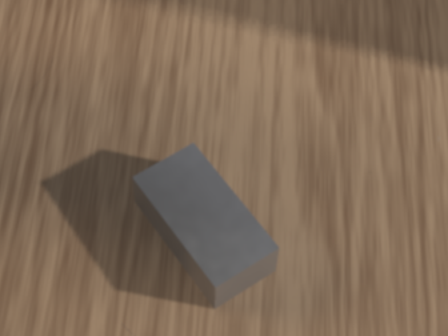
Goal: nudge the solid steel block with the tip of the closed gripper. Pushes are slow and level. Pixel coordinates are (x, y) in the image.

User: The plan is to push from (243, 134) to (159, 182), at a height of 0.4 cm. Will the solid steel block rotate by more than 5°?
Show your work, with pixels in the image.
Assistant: In the image, it goes mostly left.
The center of mass is at (203, 224). Projected to the push's height, it's at (203, 230).
The push's line passes above the center of mass.
Pushing left, above the center of mass, turns it counterclockwise.
Answer: Yes
